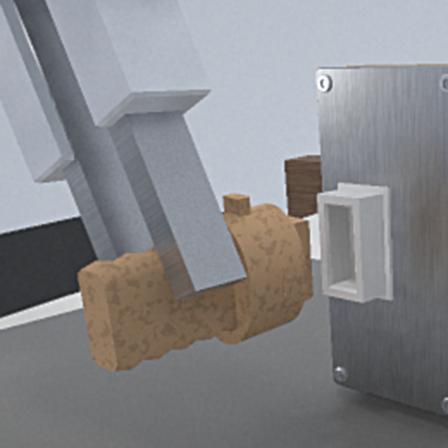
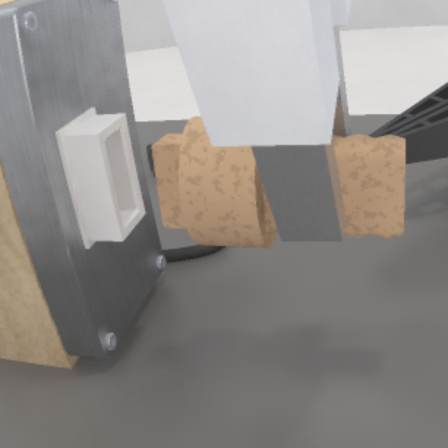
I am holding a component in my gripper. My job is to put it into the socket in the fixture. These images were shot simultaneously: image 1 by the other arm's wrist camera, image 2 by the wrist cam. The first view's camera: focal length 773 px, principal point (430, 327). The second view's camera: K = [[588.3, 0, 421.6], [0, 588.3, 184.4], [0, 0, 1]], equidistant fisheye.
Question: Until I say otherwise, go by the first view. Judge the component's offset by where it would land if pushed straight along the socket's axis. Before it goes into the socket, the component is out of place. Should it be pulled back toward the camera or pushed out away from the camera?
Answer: Pulled back
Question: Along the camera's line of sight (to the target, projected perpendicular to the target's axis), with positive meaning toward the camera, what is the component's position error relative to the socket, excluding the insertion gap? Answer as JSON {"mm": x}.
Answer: {"mm": -3}
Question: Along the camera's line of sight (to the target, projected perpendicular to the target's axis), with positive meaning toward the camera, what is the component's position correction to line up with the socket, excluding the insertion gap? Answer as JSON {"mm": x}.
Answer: {"mm": 3}
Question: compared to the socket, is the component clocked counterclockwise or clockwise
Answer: clockwise
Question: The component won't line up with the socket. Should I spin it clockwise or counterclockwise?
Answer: Spin it 2.7° counterclockwise.
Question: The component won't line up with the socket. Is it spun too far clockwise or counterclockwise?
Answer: It's spun 2.7° too far clockwise.
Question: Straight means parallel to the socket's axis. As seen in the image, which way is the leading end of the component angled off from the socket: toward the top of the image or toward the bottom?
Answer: top
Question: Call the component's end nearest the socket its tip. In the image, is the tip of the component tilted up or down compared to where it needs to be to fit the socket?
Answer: up
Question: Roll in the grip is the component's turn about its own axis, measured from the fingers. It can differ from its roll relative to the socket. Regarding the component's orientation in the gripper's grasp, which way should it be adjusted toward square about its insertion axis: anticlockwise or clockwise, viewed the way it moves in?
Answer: Anticlockwise
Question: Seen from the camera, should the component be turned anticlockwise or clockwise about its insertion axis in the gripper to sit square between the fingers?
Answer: Anticlockwise
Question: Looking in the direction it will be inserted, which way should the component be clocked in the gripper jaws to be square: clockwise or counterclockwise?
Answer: Counterclockwise
